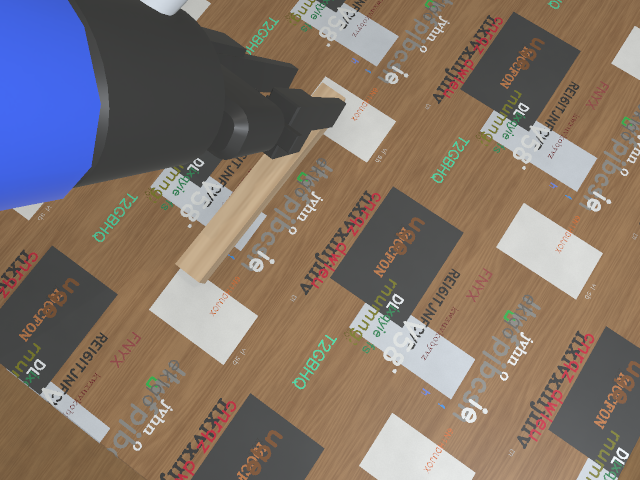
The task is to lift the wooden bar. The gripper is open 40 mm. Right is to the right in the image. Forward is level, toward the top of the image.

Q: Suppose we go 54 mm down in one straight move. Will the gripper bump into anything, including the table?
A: Yes.
